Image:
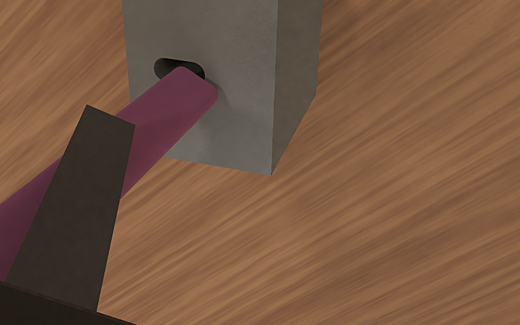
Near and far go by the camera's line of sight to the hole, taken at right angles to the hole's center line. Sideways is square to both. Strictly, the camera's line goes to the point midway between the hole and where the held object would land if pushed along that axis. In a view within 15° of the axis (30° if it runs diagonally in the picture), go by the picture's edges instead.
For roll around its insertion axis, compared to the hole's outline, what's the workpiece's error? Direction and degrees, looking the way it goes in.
Clockwise 27°

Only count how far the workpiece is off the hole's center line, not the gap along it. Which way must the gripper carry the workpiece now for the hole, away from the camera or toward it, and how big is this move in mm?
Away from the camera, 2.3 mm.

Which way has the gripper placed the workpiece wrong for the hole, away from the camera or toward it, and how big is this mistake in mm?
Toward the camera, 2.3 mm.

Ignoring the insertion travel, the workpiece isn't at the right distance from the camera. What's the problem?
It's too close to the camera.

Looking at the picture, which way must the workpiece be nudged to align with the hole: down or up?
Up

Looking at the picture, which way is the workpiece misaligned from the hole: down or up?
Down

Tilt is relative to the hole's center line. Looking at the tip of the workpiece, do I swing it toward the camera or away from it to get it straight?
Toward

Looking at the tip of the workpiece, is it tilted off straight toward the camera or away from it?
Away

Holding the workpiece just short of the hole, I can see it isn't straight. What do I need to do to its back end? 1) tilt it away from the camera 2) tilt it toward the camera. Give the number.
1

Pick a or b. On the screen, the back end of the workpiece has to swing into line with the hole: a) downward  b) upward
a

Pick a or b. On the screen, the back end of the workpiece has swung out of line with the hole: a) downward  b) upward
b
